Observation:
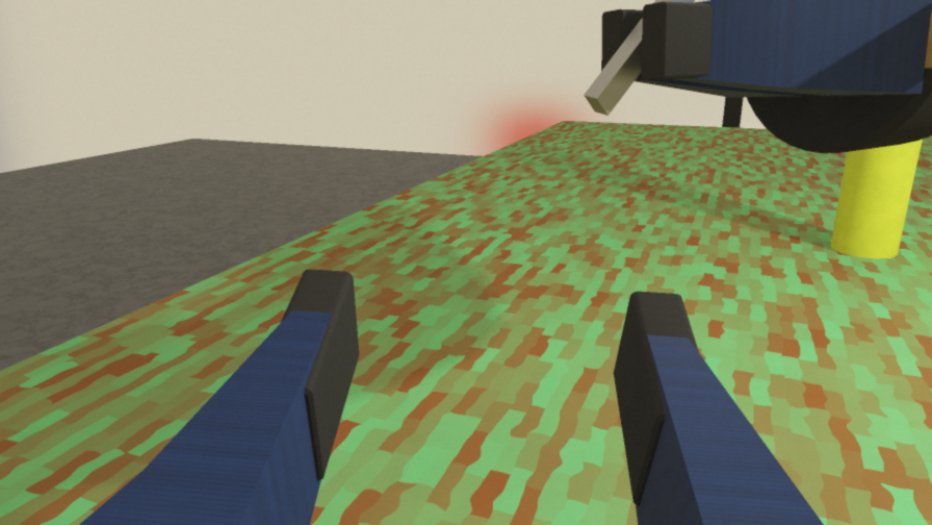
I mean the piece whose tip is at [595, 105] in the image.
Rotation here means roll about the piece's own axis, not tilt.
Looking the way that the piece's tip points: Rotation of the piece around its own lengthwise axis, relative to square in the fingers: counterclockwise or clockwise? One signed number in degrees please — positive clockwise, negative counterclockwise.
-11
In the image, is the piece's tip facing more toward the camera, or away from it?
Toward
